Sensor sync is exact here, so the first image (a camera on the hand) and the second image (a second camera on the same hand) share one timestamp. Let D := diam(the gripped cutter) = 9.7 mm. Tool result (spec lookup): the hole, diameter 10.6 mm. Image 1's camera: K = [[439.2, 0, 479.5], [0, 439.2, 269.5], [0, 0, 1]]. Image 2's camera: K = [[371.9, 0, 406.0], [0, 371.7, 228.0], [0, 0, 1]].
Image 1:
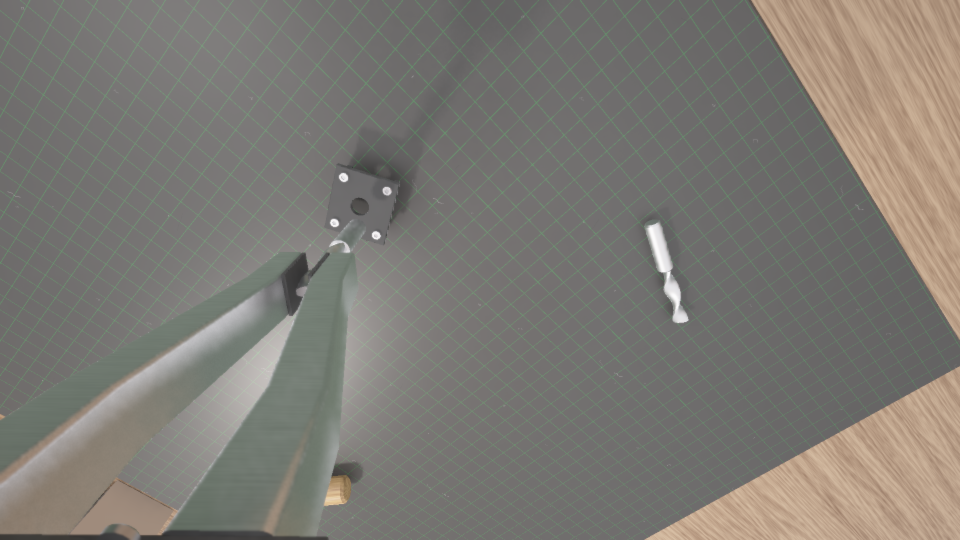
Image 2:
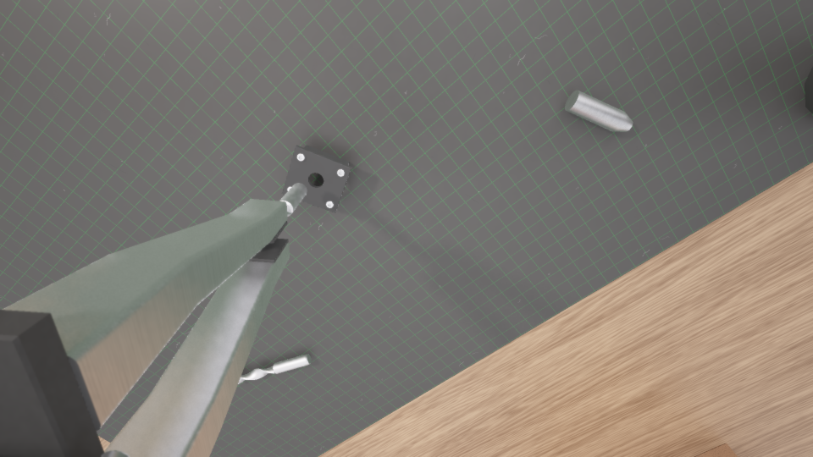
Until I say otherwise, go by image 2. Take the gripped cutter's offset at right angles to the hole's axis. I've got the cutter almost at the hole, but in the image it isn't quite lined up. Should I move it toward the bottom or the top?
top
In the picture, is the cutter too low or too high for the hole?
It's too low in the picture.
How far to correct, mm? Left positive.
-6.9 mm
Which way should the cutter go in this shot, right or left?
It should go right.
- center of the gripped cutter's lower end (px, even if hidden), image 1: (357, 226)
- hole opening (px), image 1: (359, 206)
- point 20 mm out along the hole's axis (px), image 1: (350, 217)
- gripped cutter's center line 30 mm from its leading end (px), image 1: (341, 247)
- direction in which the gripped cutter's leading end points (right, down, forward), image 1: [0.00, -0.42, 0.91]
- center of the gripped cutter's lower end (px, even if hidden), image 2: (300, 189)
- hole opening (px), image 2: (315, 180)
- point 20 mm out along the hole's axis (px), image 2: (308, 189)
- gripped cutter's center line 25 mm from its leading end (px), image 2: (288, 203)
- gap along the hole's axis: 15.7 mm
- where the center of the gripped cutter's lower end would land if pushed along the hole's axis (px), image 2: (306, 182)
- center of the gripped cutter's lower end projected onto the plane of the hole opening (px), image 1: (364, 218)
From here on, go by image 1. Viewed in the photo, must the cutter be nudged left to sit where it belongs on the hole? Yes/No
Yes
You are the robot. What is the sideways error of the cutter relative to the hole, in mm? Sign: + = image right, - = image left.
+1.9 mm
